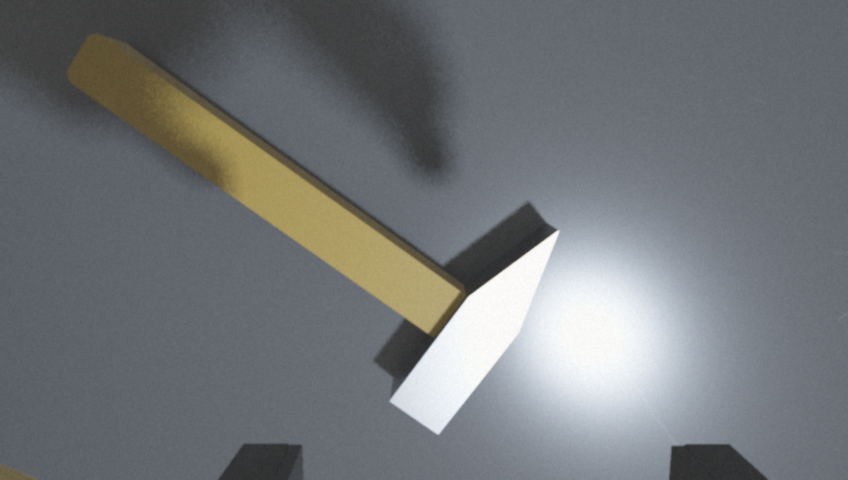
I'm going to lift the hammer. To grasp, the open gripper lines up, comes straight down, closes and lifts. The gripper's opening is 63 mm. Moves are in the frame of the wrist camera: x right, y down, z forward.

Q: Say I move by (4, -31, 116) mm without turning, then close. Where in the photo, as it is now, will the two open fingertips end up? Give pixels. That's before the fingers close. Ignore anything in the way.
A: (377, 266) and (547, 266)

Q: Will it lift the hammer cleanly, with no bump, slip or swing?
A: No.
